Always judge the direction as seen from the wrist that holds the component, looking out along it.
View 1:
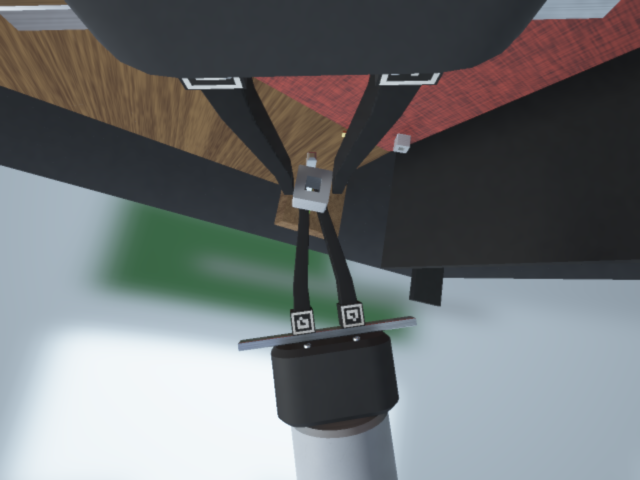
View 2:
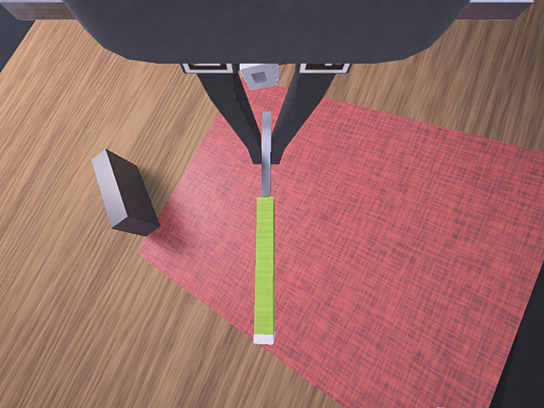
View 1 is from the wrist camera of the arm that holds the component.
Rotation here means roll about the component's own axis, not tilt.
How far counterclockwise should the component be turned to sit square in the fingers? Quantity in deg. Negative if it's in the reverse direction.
11

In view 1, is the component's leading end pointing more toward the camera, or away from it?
Away
